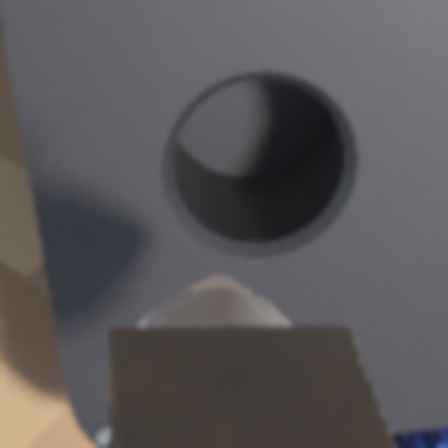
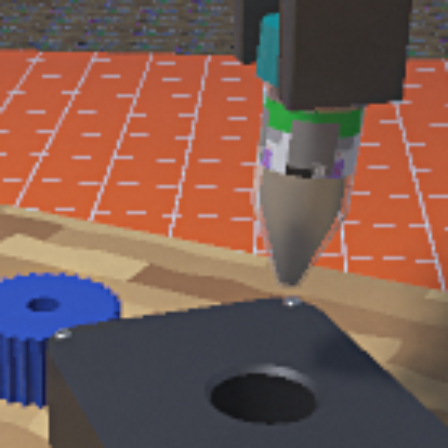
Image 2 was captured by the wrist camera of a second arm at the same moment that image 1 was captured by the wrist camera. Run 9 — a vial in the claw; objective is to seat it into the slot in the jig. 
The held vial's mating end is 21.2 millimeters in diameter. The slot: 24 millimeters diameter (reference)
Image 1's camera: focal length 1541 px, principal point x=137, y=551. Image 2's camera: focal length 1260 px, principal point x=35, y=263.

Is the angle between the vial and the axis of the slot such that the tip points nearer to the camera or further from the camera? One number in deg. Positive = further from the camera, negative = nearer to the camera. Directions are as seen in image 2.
-1.9

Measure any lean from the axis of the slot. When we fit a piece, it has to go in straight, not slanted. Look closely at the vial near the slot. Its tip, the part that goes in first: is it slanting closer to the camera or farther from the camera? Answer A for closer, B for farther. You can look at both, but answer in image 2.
A

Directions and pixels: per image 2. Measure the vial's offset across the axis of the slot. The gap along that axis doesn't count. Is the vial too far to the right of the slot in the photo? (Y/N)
Y

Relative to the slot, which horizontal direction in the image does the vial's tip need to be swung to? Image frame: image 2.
Right

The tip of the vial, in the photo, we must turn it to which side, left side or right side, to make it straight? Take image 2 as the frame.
right

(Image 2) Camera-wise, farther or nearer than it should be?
Farther

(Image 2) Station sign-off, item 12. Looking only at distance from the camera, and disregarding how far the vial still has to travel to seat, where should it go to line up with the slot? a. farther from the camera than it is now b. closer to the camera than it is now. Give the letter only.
b
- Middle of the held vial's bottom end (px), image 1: x=219, y=293
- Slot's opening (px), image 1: x=259, y=168
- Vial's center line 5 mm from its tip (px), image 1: x=218, y=312
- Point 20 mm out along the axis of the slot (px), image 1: x=271, y=229
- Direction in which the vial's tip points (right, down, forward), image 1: [0.07, -0.60, 0.80]
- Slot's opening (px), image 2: x=263, y=393
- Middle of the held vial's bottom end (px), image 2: x=288, y=284
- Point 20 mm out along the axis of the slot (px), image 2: x=268, y=315
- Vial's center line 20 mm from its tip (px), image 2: x=300, y=201
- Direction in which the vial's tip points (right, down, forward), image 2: [-0.05, 0.92, 0.39]
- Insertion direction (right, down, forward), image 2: [0.02, 0.91, 0.41]
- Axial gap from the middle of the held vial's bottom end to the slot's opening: 24 mm
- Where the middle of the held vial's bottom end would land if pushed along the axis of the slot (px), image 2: x=282, y=375
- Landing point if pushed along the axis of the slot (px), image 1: x=210, y=217
